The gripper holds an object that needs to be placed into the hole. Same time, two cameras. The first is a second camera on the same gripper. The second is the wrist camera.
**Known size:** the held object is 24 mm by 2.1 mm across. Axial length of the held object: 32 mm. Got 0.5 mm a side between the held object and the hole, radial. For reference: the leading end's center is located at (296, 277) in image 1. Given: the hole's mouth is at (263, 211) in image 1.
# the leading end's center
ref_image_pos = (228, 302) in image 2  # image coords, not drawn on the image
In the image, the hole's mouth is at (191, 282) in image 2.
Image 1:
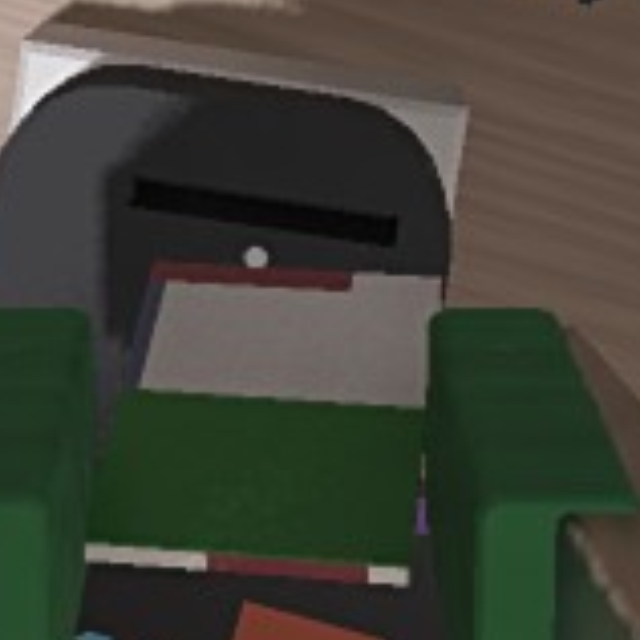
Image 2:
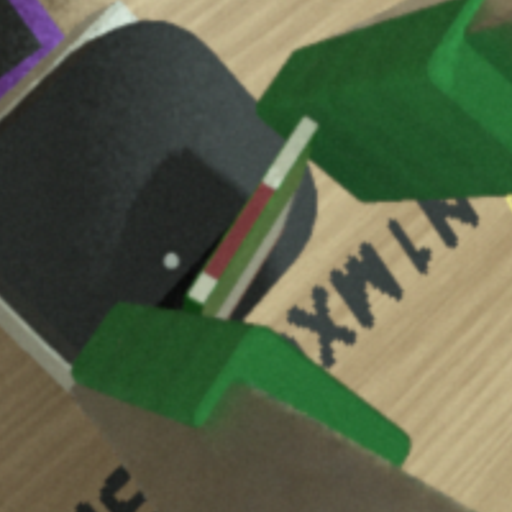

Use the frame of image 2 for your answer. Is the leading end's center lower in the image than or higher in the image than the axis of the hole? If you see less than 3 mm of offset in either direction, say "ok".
ok
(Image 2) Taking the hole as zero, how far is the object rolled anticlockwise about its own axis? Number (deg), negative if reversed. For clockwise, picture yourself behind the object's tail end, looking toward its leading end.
8
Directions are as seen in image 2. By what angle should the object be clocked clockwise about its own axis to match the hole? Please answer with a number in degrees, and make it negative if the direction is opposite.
8
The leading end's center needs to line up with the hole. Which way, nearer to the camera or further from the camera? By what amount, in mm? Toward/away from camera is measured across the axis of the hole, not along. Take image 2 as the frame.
3.1 mm further
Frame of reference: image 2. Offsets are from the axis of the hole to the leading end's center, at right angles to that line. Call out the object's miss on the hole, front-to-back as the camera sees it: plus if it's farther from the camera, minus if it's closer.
-3.1 mm
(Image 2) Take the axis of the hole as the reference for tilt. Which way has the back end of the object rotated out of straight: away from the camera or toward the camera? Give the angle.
Toward the camera, 20°
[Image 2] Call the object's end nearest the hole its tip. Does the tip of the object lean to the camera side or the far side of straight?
It leans to the far side, by 20°.
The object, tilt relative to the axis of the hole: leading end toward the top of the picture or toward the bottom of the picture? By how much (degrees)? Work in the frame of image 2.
19 deg down
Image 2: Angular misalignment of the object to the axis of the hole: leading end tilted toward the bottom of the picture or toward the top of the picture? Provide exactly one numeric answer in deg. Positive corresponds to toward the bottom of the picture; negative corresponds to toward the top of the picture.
19
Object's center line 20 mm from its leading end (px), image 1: (265, 446)
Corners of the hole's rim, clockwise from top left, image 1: (131, 174), (399, 216), (394, 248), (127, 206)
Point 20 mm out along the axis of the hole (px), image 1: (253, 261)
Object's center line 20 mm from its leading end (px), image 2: (244, 246)
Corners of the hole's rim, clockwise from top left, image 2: (241, 211), (255, 226), (138, 356), (123, 341)
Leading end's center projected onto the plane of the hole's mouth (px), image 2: (169, 298)
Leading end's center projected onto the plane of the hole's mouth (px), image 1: (302, 226)
